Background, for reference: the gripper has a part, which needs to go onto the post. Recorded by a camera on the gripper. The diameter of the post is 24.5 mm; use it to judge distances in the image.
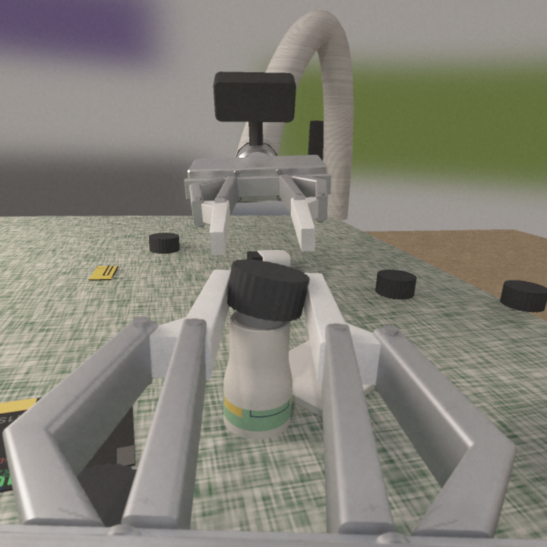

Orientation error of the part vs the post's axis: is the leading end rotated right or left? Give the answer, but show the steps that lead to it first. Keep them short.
Leading end at (263, 306)
10 mm back along its center line: (268, 282)
If it were straight, that would be at (264, 283)
The difference has a component of 4.2 px right
At about 2.56 px/mm, that's 4.2 / 2.56 = 1.6 mm
Its rear end leans asin(1.6 / 10) = 9° that way, so its leading end points left
Answer: left
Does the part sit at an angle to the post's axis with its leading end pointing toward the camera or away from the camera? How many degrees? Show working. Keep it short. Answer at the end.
Leading end at (263, 306)
10 mm back along its center line: (268, 282)
If it were straight, that would be at (264, 283)
The difference has a component of 0.7 px away from the camera
At about 0.84 px/mm, that's 0.7 / 0.84 = 0.8 mm
Its rear end leans asin(0.8 / 10) = 5° that way, so its leading end points toward the camera
Answer: toward, 5°
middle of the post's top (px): (260, 317)
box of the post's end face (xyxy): [231, 306, 289, 330]
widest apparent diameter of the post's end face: 58 px
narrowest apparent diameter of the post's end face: 24 px
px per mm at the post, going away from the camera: 1.0
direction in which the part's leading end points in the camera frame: [-0.20, 0.95, 0.22]
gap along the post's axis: 5.3 mm
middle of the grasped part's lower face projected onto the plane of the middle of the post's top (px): (263, 319)
